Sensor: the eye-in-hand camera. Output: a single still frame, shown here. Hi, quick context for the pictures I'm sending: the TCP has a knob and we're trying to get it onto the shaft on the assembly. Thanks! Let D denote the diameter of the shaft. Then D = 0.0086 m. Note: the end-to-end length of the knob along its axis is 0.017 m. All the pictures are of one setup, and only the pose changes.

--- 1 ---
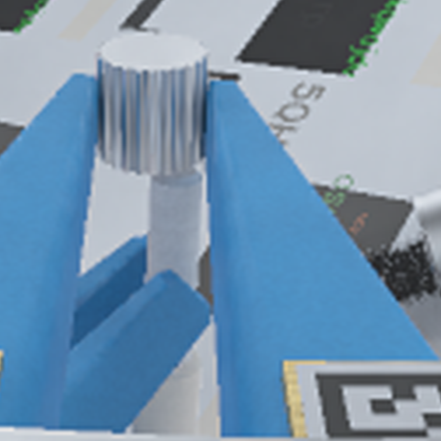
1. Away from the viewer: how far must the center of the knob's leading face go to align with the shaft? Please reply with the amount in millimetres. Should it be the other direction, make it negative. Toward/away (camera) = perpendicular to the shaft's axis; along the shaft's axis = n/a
0

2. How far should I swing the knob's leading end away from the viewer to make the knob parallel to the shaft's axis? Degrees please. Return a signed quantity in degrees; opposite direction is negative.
-2
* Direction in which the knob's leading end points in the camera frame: [-0.01, 0.94, 0.33]

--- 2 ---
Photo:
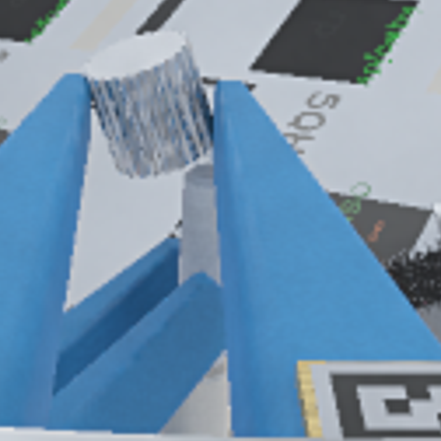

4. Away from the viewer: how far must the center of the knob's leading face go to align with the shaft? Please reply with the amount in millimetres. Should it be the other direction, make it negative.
0

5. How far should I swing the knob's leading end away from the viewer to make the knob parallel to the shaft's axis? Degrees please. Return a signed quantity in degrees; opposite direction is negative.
-4
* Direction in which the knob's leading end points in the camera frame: [0.29, 0.90, 0.33]

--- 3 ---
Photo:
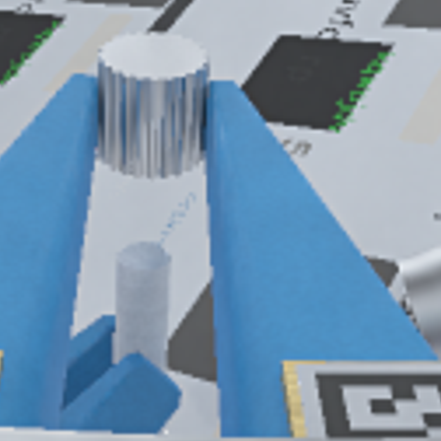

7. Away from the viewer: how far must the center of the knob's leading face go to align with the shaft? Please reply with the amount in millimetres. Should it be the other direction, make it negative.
-10

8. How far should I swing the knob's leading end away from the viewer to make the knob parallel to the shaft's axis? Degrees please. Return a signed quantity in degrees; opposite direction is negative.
-9
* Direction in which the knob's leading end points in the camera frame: [-0.04, 0.91, 0.41]

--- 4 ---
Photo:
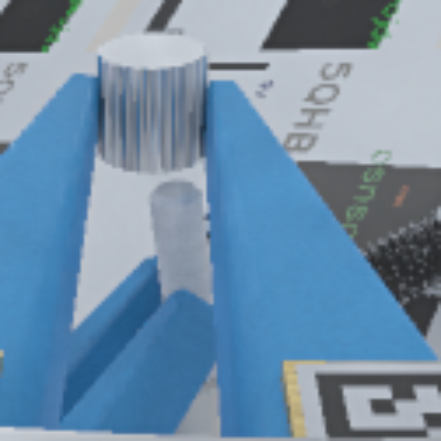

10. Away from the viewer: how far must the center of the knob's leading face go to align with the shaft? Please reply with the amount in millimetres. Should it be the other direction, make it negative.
-2

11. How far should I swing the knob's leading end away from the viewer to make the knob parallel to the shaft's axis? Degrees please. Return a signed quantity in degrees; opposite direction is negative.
-1
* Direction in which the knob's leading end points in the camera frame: [0.00, 0.95, 0.31]

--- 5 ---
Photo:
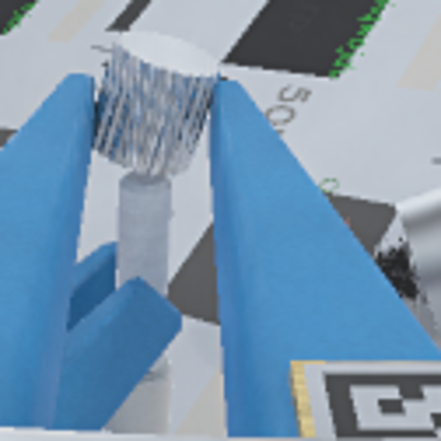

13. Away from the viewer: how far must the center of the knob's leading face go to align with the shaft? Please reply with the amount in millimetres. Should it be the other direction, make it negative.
-1

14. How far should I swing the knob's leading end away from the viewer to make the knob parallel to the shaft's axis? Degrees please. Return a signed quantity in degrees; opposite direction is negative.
-1
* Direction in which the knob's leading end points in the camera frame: [-0.30, 0.91, 0.29]

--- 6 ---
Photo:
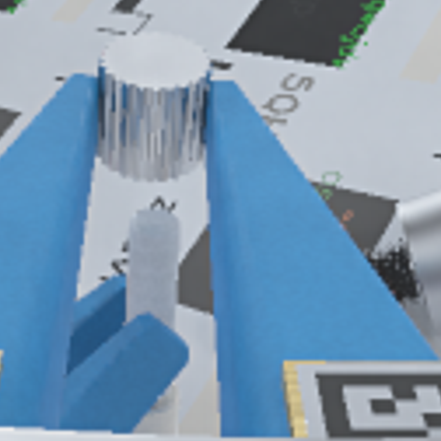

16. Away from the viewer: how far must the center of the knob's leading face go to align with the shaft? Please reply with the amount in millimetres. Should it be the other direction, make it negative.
-1

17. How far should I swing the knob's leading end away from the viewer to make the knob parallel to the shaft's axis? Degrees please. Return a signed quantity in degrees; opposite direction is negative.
-10
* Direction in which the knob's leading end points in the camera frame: [-0.07, 0.87, 0.49]

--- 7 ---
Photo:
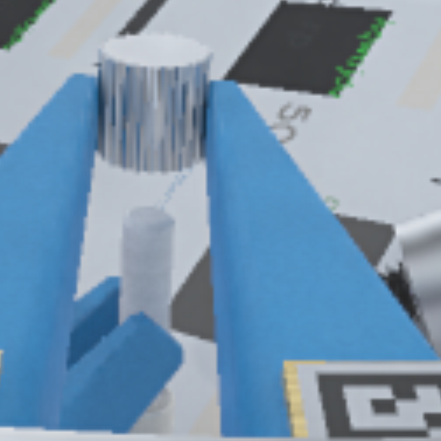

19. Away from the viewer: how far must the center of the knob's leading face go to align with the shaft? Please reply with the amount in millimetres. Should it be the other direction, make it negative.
0

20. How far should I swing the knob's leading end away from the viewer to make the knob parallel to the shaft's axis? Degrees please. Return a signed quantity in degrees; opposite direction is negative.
0
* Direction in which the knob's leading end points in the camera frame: [-0.05, 0.95, 0.30]

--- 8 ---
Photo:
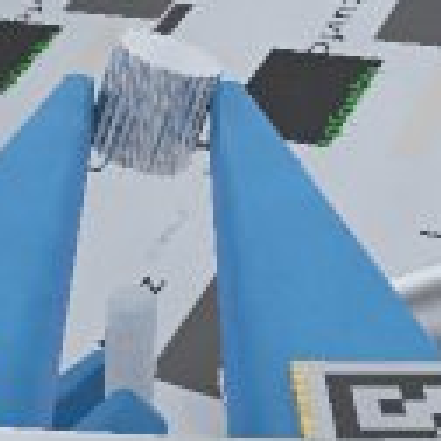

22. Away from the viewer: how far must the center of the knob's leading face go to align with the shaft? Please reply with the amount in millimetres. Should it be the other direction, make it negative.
-2

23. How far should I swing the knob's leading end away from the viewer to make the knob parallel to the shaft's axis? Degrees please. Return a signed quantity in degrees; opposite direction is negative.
-1
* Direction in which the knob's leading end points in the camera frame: [-0.32, 0.91, 0.28]
